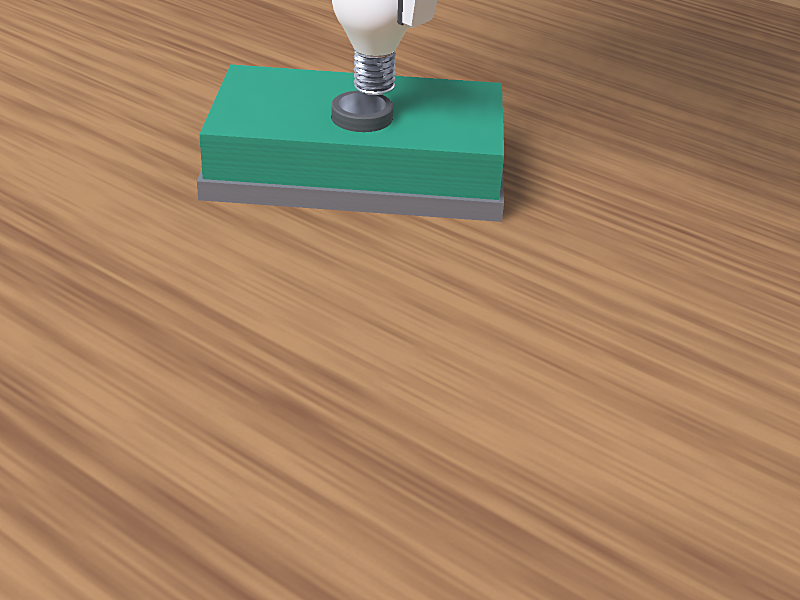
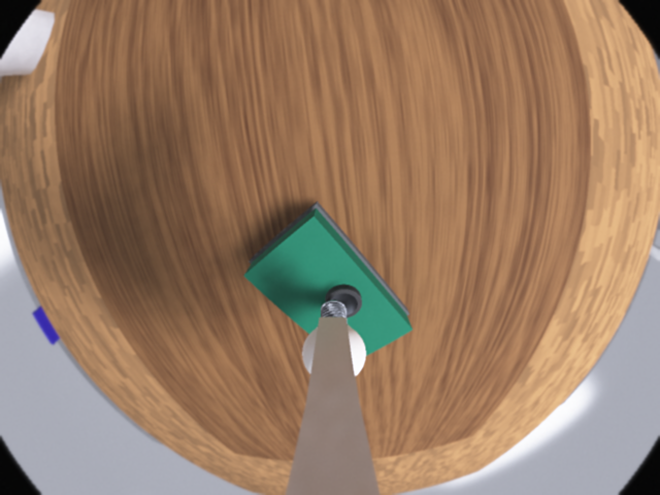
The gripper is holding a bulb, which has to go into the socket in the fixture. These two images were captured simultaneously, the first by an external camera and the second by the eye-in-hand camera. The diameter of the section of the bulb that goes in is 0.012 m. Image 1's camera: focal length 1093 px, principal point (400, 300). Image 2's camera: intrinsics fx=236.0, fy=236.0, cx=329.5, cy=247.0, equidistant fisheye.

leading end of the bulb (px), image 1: (374, 86)
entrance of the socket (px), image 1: (362, 103)
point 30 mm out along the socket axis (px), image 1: (365, 2)
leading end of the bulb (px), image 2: (333, 309)
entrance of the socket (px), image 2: (343, 304)
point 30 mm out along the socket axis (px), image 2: (346, 352)
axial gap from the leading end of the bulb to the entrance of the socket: 3.7 mm
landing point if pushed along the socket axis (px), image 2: (333, 305)
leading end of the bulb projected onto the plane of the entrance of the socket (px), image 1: (374, 98)

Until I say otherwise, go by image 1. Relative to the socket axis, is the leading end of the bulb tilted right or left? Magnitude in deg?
right, 1°

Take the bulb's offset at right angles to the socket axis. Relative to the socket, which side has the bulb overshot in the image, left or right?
Right

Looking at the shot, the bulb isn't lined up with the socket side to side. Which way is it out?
Right

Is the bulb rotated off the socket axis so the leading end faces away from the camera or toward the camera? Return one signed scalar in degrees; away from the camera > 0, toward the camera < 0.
-1

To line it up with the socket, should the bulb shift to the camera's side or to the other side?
the camera's side

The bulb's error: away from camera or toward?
Away from the camera.

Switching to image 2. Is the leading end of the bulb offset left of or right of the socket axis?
left

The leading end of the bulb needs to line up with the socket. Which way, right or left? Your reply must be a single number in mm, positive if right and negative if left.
4.9
